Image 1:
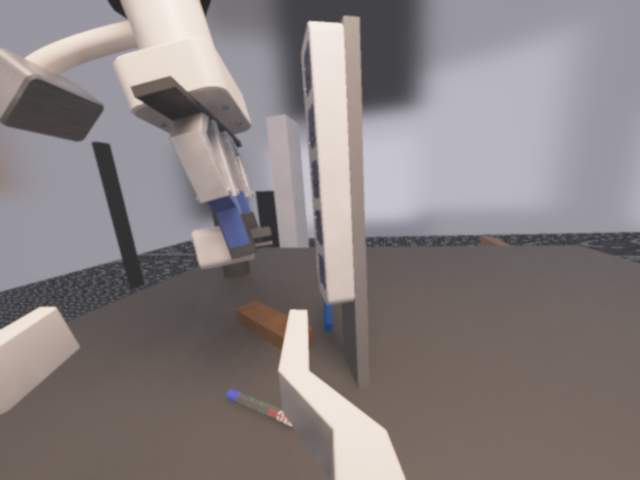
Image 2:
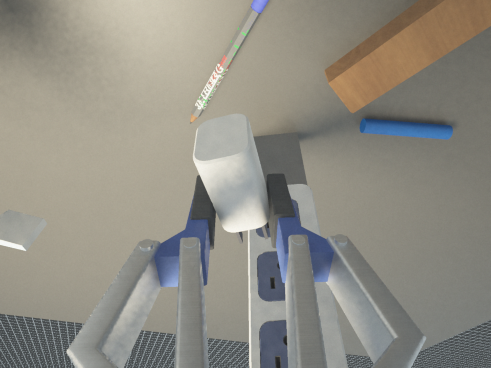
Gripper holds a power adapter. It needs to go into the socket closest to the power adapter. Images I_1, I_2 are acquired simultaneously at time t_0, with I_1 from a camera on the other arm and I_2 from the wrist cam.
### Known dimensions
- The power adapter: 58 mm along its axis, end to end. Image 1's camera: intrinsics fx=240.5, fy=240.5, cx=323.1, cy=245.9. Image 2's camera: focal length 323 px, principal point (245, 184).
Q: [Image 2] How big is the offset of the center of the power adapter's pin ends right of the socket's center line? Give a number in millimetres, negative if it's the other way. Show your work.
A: Tip at (253, 228), socket at (282, 274)
Gap along the axis ≈ 44.5 mm
Pushed straight in, it lands at (261, 272)
Its miss has a component of 21.0 px left
Scale that way ≈ 1.66 px/mm
Offset = 21.0 / 1.66 = 12.7 mm
=> -12.7
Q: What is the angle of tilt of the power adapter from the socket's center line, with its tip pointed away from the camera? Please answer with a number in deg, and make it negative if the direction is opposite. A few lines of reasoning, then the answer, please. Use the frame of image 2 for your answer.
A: If it were straight, the power adapter would be seen about 37° from end-on
It's seen about 42° from end-on
Its tail end leans 42 - 37 = 5° farther from the camera, so its tip points closer to the camera
=> -5
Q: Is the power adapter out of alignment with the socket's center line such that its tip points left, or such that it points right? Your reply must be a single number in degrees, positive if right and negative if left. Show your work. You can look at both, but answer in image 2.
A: Tip at (253, 228)
50 mm back along its center line: (226, 151)
If it were straight, that would be at (239, 154)
The difference has a component of 12.8 px left
At about 2.48 px/mm, that's 12.8 / 2.48 = 5.2 mm
Its tail end leans asin(5.2 / 50) = 6° that way, so its tip points right
=> 6
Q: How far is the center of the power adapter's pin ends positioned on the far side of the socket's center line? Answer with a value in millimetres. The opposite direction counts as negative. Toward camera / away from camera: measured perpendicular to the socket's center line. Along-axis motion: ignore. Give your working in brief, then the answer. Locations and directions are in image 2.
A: Image 2: tip at (253, 228), socket at (282, 274)
Image 1: tip at (271, 236), socket at (318, 227)
Let g be the gap along the axis, d the offset away from image 2's camera, and s the offset to the right in image 2
s ≈ -12.7 mm
In image 2 it looks 22.9 mm out along the axis: 0.48 g + 0.88 d + 0.06 s = 22.9
In image 1 it looks 41.5 mm out along the axis: 0.98 g + 0.02 d + 0.18 s = 41.5
Solving: g = 44.6 mm, d = 2.5 mm
=> 2.5
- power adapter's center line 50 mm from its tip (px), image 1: (209, 247)
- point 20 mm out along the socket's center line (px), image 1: (297, 229)
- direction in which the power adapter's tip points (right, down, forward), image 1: [0.94, -0.20, 0.28]
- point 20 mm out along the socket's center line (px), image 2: (281, 256)
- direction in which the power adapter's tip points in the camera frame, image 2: [0.23, 0.72, 0.65]
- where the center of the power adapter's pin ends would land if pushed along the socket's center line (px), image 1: (321, 231)
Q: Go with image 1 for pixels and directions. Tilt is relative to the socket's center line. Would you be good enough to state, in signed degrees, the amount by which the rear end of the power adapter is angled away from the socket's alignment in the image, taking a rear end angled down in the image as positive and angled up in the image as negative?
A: +5°
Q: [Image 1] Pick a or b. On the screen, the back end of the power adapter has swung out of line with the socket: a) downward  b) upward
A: a
